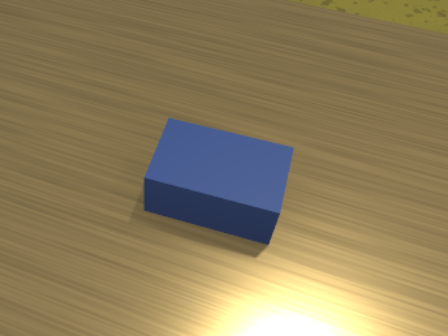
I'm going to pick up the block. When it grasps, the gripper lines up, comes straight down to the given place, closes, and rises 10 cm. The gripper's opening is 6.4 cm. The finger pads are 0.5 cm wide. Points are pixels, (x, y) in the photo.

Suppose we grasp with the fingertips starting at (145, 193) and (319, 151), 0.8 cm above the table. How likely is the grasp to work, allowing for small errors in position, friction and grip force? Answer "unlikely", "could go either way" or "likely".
could go either way
